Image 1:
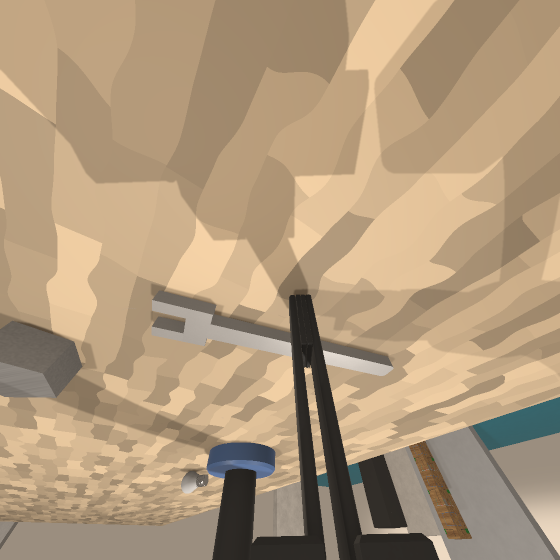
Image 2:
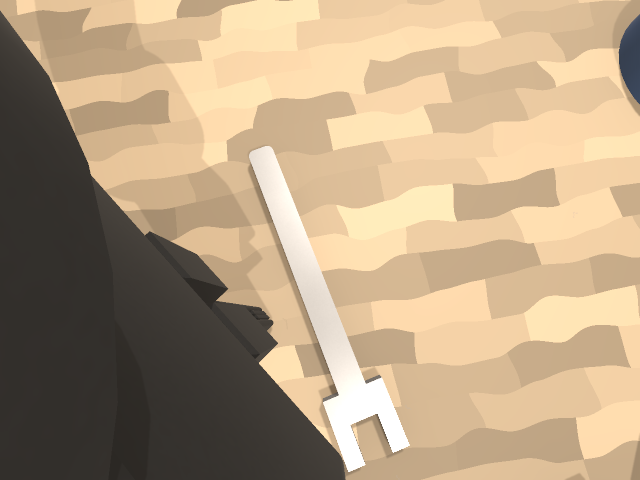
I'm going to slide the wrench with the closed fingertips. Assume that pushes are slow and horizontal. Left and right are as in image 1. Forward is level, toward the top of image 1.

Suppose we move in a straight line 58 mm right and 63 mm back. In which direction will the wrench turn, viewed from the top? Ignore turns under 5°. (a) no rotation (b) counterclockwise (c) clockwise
c

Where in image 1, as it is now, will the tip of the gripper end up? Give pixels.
(373, 368)

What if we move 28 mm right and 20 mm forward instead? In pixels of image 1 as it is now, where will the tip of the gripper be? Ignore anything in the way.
(359, 276)
